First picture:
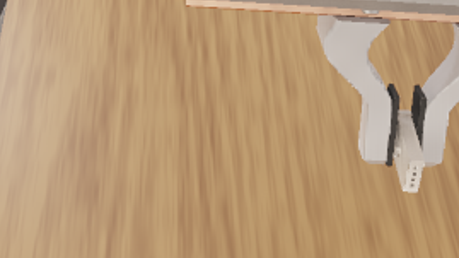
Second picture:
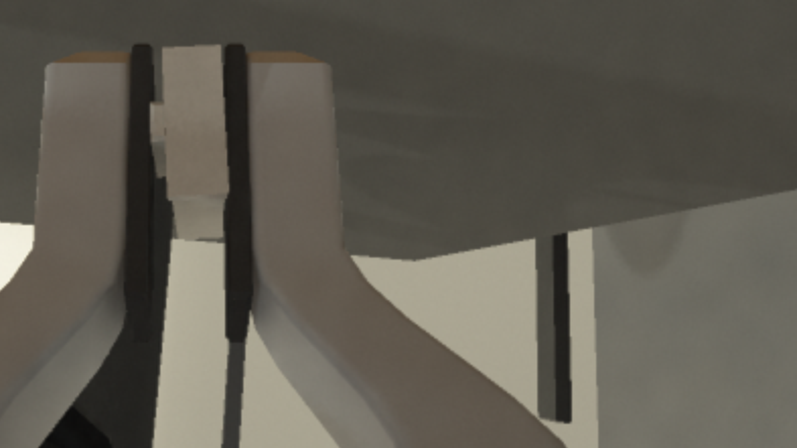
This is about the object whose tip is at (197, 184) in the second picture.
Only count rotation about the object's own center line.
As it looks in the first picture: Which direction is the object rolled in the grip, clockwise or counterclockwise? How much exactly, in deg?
2.6° clockwise

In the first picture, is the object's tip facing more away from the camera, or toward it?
Toward

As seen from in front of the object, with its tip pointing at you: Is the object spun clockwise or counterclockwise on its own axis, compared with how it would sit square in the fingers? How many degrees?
2.6° clockwise

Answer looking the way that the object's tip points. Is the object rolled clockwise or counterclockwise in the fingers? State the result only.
Counterclockwise

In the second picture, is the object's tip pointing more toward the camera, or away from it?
Away
